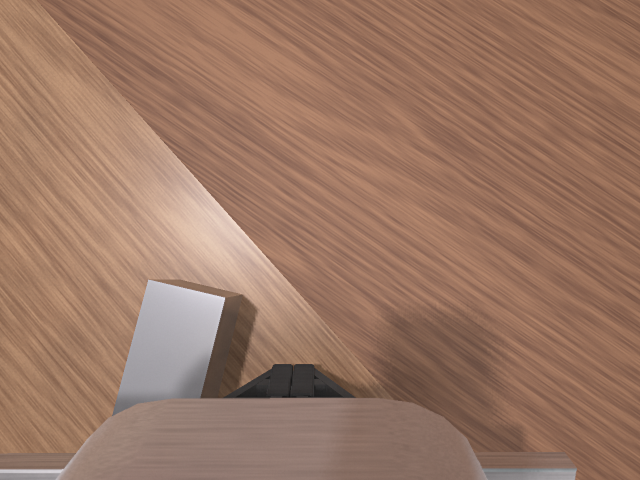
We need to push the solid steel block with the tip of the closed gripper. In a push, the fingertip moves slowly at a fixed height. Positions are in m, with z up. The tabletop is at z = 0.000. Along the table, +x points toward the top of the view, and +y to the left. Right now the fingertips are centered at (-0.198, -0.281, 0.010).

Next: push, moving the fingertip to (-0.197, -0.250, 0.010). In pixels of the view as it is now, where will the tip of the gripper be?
(198, 369)

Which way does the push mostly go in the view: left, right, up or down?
left

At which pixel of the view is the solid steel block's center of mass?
(183, 354)

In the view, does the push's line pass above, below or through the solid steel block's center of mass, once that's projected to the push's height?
Below it

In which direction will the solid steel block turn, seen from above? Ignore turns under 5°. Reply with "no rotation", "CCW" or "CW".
CW
